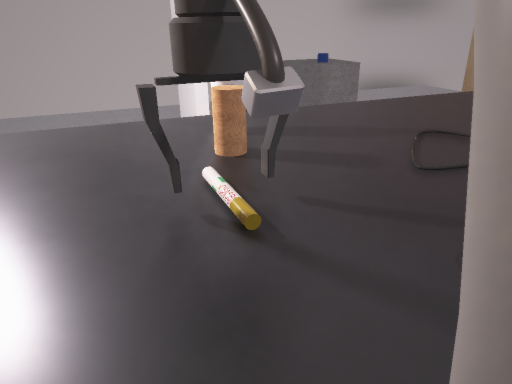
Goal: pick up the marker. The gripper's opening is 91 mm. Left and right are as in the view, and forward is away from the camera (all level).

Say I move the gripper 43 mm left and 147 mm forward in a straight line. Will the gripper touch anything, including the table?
Yes
